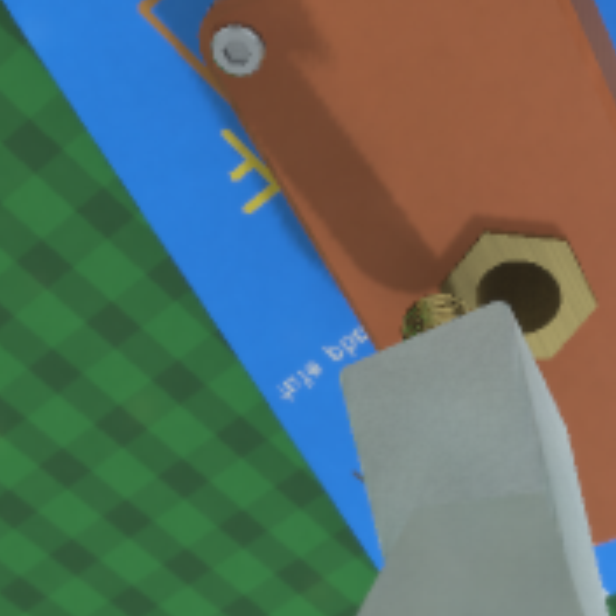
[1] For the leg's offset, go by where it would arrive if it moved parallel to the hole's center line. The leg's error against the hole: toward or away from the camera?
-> Away
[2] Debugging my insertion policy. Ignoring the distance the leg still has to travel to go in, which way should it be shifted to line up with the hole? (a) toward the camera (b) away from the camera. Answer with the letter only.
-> a
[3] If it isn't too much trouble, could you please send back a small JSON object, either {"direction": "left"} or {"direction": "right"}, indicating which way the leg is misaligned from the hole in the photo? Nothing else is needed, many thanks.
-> {"direction": "left"}
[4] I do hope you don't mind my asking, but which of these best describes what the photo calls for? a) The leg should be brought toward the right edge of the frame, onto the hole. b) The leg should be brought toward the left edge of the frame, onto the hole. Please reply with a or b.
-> a
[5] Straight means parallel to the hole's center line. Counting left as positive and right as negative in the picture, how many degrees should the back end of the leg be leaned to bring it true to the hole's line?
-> 10°
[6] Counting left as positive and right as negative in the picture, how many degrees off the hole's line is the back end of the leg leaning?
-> -10°
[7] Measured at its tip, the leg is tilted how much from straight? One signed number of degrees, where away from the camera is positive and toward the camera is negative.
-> +4°
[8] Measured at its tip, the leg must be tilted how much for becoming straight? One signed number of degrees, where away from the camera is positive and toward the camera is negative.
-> -4°
